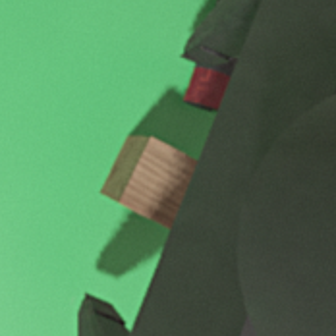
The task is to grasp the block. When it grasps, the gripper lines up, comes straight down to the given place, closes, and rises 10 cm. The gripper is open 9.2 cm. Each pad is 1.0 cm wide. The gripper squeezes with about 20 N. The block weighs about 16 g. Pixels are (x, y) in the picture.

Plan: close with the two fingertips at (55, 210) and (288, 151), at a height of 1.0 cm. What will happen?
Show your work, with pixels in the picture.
Way in: clear.
The fingers overlap it by 2.8 cm from their tips.
Width at the pads: 3.6 cm
Once gripped, the pads press on it head-on.
Weight: about 16 g
Center of mass: (156, 183), 0.2 cm horizontally from the middle of where it's gripped
The pads can hold that.
Answer: It's held firmly, and lifts cleanly.
